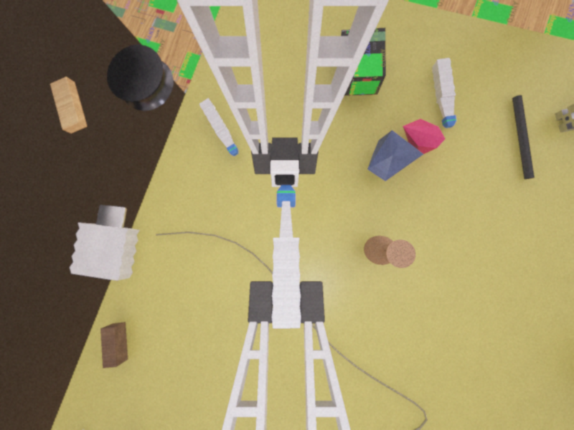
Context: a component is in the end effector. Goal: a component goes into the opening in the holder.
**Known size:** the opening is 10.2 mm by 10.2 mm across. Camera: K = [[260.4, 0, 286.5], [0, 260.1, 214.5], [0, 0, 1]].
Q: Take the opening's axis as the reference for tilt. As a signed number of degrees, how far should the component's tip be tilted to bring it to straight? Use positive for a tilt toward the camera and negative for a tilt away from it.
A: -7.2°
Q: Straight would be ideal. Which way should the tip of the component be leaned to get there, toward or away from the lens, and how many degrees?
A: Away from the lens, 7.2°
